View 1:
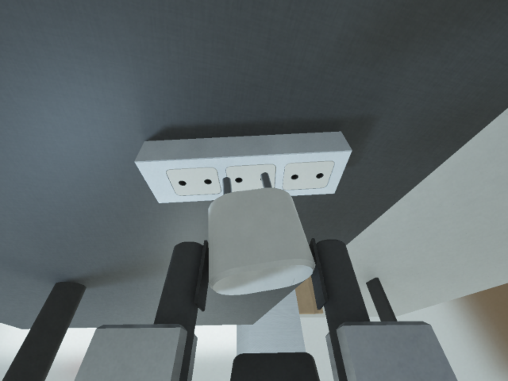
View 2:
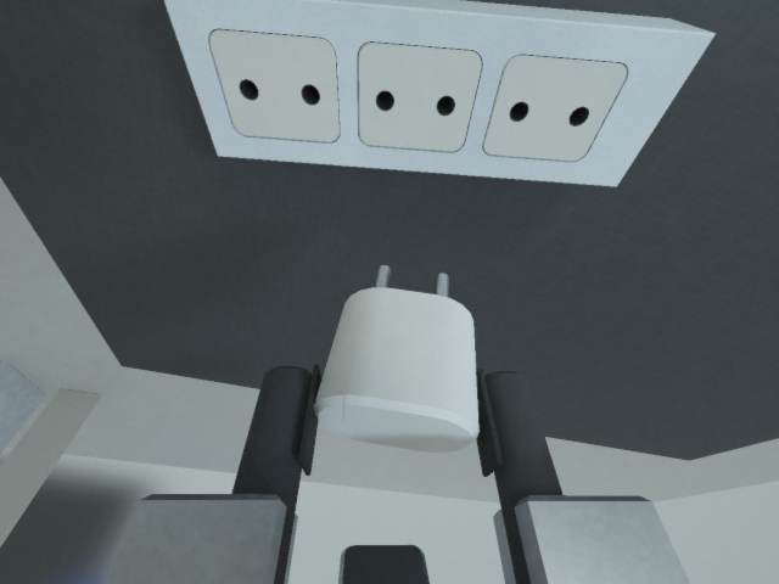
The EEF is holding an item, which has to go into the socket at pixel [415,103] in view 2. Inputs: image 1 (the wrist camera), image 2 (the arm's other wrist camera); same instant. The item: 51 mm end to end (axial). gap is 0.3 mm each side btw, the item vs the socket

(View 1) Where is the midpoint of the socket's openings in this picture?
x=251, y=179
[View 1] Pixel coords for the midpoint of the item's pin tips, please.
x=245, y=177
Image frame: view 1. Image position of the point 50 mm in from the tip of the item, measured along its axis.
x=263, y=279
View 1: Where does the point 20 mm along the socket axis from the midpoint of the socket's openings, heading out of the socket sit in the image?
x=252, y=200
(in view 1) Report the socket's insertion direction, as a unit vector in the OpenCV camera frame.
[-0.05, -0.75, 0.66]
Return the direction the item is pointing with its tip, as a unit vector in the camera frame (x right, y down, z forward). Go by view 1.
[-0.15, -0.74, 0.65]
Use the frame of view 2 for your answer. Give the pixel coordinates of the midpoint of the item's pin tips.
x=413, y=272
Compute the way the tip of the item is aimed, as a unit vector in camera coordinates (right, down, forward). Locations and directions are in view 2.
[0.14, -0.73, 0.67]
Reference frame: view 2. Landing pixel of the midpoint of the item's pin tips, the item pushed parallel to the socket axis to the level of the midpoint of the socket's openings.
x=412, y=209
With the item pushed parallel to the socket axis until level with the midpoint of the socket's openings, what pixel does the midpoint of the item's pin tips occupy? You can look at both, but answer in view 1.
x=243, y=135
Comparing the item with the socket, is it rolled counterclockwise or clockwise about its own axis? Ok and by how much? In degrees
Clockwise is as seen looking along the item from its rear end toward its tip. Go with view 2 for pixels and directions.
0°
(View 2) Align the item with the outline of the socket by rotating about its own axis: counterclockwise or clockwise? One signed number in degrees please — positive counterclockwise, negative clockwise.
0
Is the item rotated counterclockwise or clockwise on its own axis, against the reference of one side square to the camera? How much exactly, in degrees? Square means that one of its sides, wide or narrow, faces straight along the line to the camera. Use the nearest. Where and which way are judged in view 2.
Clockwise, 1°
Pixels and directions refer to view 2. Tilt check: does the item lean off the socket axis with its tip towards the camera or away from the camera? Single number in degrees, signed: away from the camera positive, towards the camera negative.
1
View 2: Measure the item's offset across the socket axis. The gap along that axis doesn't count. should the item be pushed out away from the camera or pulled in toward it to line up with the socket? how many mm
pulled in toward the camera, 39 mm
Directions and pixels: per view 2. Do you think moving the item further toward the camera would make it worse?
No
